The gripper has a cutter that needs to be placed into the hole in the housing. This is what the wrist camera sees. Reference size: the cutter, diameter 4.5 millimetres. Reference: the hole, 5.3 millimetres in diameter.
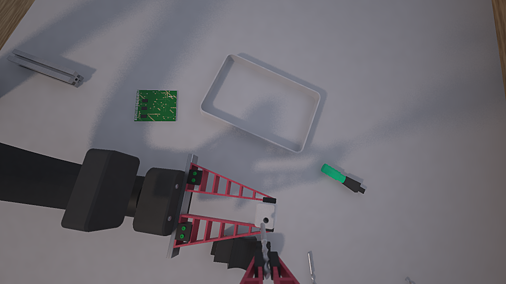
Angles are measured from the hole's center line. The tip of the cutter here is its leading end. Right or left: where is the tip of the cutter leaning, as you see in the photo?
left

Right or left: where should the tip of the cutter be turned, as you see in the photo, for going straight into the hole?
right

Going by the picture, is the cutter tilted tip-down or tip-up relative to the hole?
tip-up

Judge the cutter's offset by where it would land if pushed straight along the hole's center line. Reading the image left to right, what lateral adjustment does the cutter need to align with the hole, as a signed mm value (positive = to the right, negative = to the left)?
+2 mm

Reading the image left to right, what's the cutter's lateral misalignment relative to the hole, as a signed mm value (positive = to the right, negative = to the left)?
-2 mm

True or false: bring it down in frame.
False

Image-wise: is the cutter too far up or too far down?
Too far down
